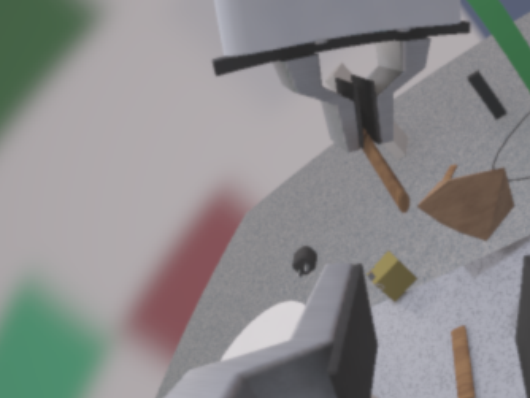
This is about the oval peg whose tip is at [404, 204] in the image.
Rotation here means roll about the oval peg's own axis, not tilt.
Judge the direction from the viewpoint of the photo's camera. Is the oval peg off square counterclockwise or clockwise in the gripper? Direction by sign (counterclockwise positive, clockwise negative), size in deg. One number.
+11.0
